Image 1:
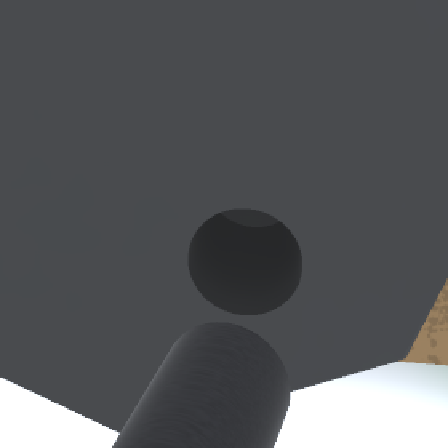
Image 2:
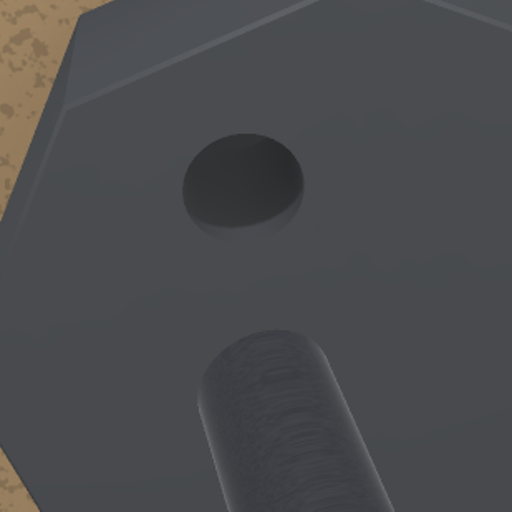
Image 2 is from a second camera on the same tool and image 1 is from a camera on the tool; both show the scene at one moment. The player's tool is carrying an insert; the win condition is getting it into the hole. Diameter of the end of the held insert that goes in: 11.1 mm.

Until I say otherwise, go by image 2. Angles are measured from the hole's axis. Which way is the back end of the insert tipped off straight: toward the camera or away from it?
The back end is tipped away from the camera.

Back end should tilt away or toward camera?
toward

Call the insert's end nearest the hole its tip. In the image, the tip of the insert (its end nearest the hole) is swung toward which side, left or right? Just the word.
left

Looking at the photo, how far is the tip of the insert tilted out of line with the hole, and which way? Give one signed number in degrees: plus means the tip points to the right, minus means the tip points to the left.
-9°

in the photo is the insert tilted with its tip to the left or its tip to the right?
left

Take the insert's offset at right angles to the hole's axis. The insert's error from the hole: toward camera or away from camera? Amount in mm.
Away from camera, 3 mm.

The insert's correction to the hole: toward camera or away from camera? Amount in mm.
Toward camera, 3 mm.

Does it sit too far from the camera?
Yes.
